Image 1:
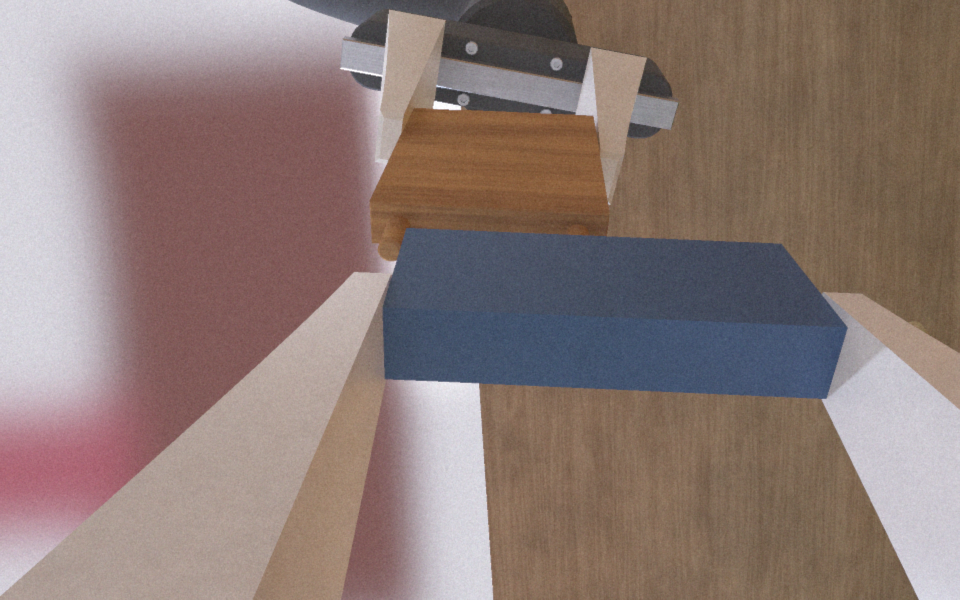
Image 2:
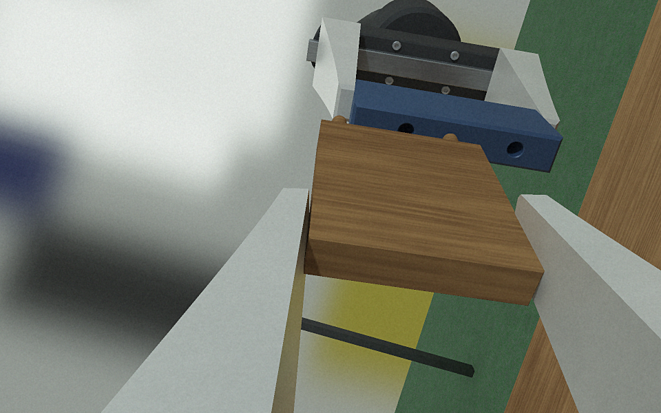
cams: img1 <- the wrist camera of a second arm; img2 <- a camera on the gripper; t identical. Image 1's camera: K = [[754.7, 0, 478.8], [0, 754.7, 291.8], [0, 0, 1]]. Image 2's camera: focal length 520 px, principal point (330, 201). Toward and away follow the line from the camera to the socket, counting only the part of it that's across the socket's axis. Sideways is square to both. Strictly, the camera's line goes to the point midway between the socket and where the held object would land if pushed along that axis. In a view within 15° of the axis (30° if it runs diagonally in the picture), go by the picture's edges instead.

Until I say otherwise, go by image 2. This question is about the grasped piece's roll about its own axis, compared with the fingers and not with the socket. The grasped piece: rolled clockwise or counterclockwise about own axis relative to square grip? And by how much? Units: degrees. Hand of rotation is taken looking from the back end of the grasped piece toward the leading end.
Clockwise, 8°
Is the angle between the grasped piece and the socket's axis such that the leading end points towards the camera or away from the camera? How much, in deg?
Towards, 5°
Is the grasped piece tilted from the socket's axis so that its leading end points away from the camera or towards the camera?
Towards
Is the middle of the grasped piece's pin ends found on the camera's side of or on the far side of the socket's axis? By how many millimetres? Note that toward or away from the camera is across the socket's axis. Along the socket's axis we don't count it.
Camera's side, 13 mm
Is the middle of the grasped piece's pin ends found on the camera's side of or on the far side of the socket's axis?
Camera's side
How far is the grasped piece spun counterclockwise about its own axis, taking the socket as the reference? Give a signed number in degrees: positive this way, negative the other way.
0
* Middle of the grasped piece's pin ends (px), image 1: (483, 257)
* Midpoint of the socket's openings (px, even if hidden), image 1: (600, 265)
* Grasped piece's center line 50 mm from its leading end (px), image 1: (496, 169)
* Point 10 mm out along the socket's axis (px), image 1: (595, 246)
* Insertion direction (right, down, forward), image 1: [-0.03, 0.46, -0.89]
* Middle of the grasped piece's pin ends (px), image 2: (394, 130)
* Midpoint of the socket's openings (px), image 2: (461, 140)
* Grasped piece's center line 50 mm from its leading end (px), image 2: (408, 200)
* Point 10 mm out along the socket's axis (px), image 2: (465, 150)
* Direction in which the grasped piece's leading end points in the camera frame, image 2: [0.03, -0.52, 0.85]
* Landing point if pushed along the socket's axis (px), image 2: (394, 129)
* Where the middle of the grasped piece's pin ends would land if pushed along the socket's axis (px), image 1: (483, 260)
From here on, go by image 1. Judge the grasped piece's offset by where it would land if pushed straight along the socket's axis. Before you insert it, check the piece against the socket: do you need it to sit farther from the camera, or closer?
Farther
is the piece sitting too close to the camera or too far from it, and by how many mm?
too close to the camera, 4 mm
